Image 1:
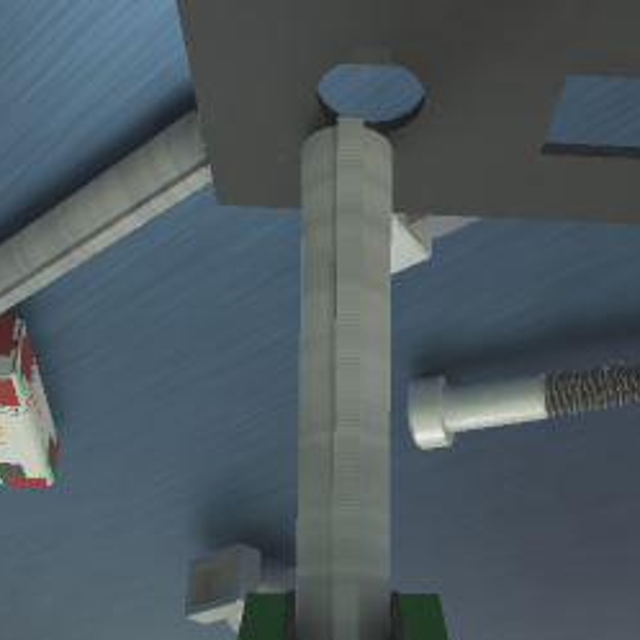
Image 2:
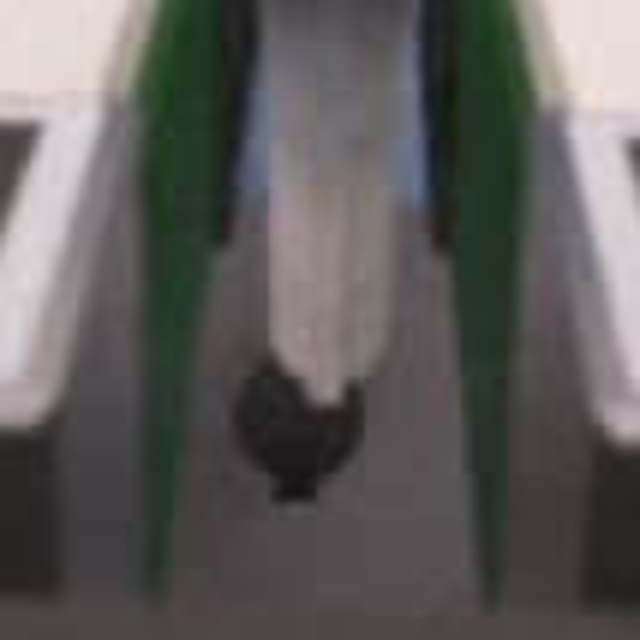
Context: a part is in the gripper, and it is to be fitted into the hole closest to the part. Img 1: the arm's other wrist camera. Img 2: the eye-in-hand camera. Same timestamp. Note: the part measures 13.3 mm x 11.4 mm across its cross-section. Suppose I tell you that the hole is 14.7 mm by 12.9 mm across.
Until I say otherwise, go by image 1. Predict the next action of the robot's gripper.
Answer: Swing the part's back end 5 degrees toward the viewer, pivoting on its tip. Roll it 2 degrees anticlockwise, as seen from its back end. Shift the part 2.7 mm to the right and 8.3 mm toward the viewer. Then push it straight in.
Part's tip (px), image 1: (347, 146)
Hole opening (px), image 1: (370, 98)
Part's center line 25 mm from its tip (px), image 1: (345, 338)
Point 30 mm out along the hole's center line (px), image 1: (362, 336)
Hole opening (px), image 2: (299, 417)
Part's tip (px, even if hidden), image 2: (328, 335)
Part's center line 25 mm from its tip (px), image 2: (332, 205)
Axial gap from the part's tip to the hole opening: 0.6 mm
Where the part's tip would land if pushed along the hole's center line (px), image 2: (328, 337)
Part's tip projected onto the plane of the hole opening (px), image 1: (347, 142)

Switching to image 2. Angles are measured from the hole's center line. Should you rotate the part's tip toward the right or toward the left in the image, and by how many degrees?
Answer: Toward the left, 2°

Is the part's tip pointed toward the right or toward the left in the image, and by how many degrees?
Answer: Toward the right, 2°
